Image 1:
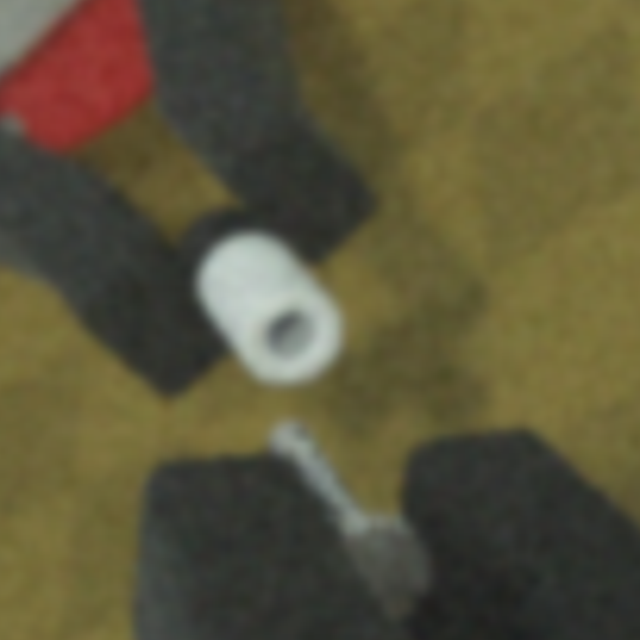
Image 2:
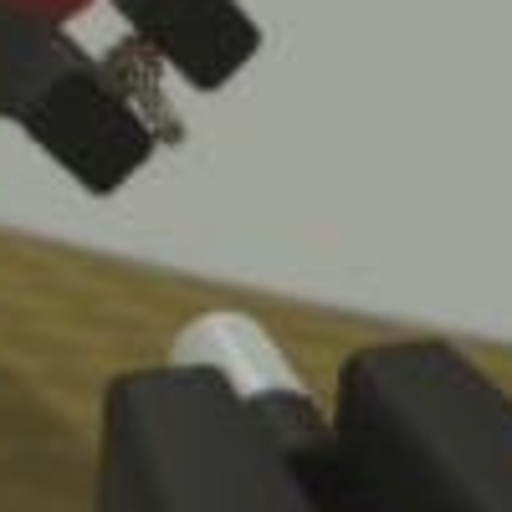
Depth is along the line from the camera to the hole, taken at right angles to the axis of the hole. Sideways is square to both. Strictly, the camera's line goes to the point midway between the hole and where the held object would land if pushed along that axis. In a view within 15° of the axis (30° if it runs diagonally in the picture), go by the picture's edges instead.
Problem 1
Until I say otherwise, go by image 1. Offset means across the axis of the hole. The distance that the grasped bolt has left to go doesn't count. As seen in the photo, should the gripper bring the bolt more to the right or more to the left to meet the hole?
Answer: It should bring it more to the right.

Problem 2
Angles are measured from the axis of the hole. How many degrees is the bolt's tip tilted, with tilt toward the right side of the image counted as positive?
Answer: 3°

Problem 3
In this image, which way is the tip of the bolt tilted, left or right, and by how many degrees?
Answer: Right, 3 degrees

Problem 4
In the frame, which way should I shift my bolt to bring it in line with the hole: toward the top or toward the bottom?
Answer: bottom

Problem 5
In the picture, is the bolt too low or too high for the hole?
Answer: It's too high in the picture.
